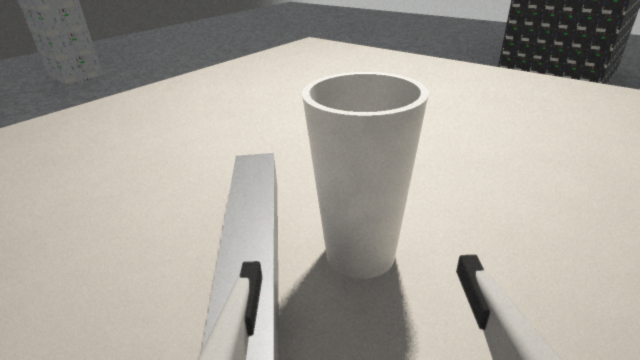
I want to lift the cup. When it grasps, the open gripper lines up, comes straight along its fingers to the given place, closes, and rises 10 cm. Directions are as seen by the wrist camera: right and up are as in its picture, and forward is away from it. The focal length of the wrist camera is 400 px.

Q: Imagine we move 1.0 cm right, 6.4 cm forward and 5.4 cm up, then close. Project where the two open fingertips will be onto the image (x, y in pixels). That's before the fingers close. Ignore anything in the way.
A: (300, 130) and (432, 125)

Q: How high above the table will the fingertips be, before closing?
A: 9.0 cm

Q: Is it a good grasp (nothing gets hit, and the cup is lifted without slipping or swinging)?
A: Yes

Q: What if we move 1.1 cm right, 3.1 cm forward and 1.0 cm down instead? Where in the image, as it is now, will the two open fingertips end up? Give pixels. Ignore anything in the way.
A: (299, 276) and (458, 271)

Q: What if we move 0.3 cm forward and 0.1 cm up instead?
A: (262, 263) and (454, 257)

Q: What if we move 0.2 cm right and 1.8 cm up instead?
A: (268, 214) and (464, 207)

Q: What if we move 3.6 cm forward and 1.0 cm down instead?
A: (274, 274) and (427, 269)

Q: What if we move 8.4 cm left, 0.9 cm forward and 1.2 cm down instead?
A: (25, 297) and (207, 292)

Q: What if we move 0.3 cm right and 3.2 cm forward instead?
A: (281, 251) and (438, 246)

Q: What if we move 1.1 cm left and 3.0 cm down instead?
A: (229, 359) and (424, 354)

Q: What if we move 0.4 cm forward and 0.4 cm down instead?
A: (263, 279) and (453, 273)
